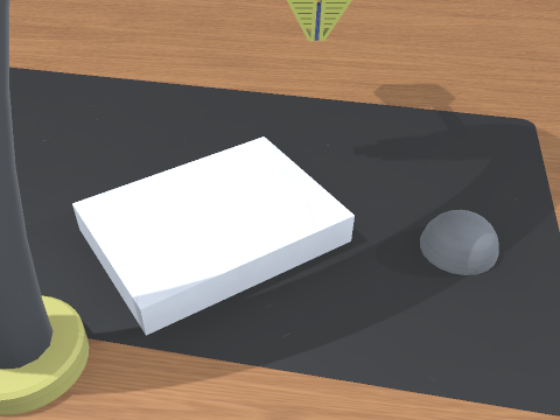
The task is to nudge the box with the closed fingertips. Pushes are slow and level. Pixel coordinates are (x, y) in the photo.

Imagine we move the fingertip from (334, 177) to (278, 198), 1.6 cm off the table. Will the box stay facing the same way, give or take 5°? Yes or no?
Yes
